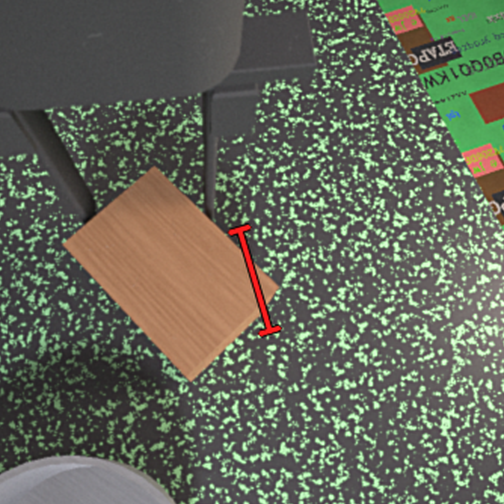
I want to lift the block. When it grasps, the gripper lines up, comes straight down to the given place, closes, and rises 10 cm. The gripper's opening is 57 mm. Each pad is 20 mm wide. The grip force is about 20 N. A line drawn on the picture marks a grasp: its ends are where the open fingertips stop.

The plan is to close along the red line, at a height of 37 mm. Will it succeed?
No
